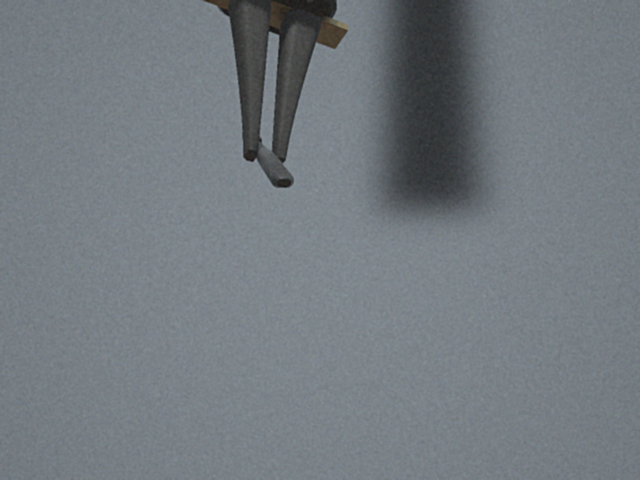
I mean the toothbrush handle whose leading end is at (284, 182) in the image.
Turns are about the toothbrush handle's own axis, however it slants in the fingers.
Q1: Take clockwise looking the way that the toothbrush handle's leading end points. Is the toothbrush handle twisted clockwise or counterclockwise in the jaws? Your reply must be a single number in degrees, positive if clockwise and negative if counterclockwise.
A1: 14
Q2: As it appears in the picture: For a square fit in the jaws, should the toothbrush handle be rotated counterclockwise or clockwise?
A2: Clockwise
